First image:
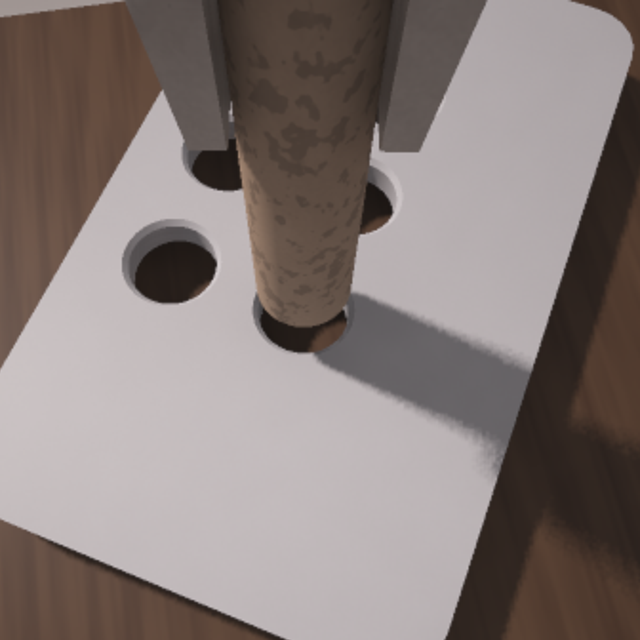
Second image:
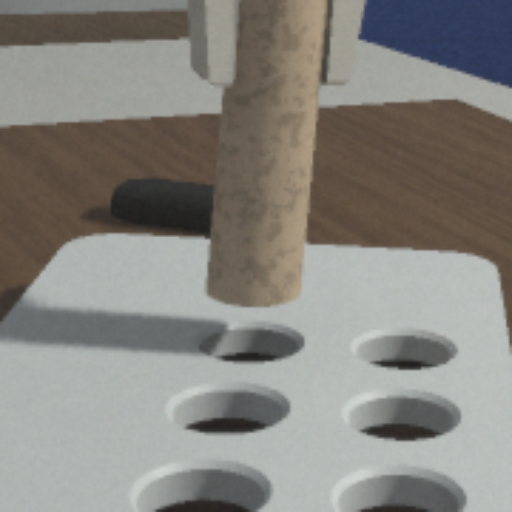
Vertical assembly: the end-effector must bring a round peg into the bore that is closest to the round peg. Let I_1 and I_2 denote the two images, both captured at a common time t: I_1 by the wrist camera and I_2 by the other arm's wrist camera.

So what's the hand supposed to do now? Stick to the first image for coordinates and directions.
It's lined up and straight, so slide it straight in.
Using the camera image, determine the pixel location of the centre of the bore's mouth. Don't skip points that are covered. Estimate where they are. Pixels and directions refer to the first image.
[303, 309]
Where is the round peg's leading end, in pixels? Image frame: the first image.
[303, 284]
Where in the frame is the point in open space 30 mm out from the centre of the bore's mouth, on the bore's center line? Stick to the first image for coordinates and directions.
[305, 211]
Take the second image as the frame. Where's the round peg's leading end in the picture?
[253, 290]
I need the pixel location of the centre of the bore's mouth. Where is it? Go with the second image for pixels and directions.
[249, 341]
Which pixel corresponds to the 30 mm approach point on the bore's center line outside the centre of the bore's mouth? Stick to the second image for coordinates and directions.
[262, 191]
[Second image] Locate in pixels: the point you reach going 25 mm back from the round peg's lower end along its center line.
[264, 165]
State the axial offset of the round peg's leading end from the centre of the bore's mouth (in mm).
10.1
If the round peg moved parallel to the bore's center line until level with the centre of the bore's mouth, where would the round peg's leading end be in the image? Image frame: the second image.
[249, 340]
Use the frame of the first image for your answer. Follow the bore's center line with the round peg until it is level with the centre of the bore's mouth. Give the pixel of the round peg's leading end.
[303, 311]
